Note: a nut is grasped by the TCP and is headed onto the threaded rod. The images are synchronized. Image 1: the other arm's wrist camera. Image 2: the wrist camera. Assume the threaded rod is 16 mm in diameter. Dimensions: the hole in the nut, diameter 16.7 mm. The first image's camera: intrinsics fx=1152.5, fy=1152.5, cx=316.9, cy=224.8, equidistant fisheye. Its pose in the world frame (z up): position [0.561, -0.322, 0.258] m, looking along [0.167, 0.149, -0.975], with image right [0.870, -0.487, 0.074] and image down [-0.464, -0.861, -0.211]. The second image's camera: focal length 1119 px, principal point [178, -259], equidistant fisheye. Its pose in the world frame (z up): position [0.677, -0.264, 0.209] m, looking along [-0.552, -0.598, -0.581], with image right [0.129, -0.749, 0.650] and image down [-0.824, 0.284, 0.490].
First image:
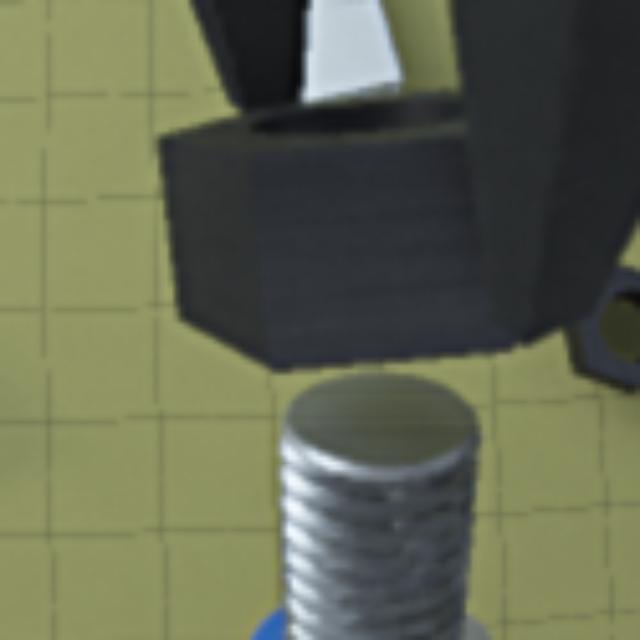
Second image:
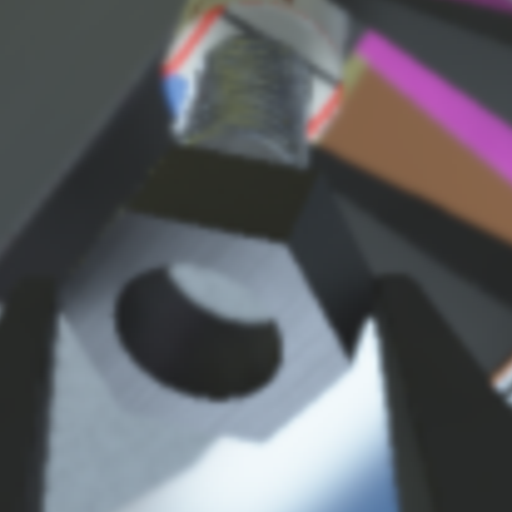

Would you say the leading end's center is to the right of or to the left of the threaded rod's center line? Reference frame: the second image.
Right
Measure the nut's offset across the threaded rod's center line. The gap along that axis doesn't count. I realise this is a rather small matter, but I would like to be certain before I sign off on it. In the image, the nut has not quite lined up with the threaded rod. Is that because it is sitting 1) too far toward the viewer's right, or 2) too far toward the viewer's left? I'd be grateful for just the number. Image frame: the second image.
1
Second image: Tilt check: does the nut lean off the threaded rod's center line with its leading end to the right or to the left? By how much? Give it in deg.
10.6° right
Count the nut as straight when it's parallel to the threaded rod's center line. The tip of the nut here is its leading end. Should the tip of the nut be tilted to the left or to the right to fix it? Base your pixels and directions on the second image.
The tip should be tilted to the left.
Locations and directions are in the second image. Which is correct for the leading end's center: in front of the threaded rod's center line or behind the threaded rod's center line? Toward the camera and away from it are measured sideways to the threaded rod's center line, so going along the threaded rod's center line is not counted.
Behind
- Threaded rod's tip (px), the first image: [381, 416]
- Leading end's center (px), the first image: [383, 306]
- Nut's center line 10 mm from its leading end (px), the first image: [372, 167]
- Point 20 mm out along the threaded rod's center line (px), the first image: [387, 169]
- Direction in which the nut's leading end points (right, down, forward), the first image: [0.09, 0.97, 0.21]
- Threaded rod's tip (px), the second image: [231, 189]
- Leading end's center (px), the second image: [239, 257]
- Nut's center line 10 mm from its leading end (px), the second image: [208, 314]
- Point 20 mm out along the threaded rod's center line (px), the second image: [207, 300]
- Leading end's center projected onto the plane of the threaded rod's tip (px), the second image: [249, 202]
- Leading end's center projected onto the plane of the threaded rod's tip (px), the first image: [380, 433]
